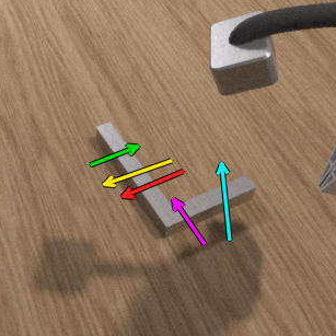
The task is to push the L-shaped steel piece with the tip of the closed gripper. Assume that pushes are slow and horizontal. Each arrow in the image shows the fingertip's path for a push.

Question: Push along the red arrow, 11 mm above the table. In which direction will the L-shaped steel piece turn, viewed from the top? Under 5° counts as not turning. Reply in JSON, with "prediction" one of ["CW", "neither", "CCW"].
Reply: {"prediction": "CCW"}
